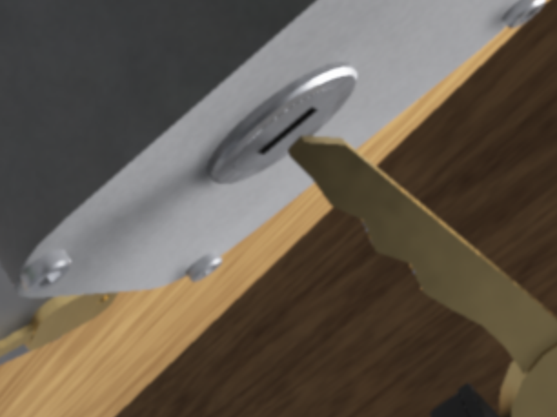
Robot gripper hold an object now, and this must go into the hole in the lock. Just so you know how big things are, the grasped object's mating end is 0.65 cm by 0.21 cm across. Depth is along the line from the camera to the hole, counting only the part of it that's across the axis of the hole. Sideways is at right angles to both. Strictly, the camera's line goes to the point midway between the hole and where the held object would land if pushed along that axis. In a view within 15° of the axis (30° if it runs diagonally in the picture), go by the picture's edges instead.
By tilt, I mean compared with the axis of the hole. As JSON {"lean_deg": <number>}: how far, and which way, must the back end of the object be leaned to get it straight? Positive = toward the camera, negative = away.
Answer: {"lean_deg": 32}
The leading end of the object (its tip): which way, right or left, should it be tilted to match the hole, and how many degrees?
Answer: Right, 10°
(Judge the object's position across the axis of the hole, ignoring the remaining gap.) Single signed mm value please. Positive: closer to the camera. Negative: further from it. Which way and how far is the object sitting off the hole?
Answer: 1.9
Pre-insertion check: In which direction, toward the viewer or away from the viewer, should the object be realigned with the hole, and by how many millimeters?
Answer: Away from the viewer, 1.9 mm
